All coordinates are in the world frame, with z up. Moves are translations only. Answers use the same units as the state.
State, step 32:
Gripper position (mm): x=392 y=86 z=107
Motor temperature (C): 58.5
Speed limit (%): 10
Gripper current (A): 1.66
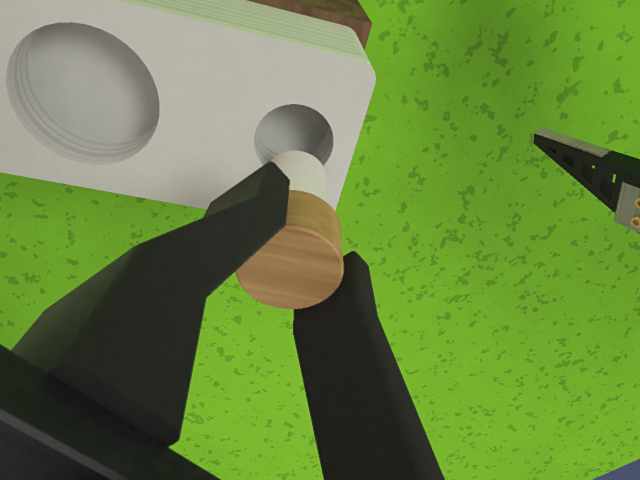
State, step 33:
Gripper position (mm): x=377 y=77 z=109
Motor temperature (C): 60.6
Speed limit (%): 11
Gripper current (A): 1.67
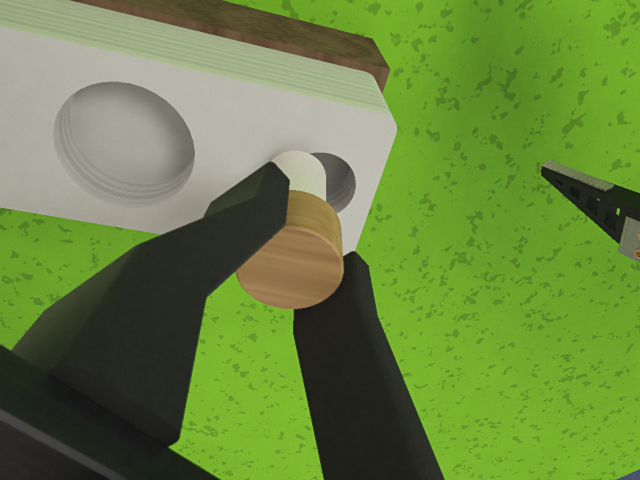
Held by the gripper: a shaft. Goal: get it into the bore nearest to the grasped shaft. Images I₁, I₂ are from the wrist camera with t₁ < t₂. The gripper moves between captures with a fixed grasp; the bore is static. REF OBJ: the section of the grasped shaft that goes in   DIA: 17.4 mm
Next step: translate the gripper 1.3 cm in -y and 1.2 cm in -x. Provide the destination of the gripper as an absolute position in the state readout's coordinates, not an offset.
x=365 y=64 z=109

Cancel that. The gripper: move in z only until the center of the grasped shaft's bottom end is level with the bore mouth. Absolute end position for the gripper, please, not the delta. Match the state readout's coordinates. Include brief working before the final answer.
Now at x=377 y=77 z=109
Move by x=0 y=0 z=-3
x: 377 + 0 = 377
y: 77 + 0 = 77
z: 109 - 3 = 106
Final answer: x=377 y=77 z=106

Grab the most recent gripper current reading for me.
1.67 A
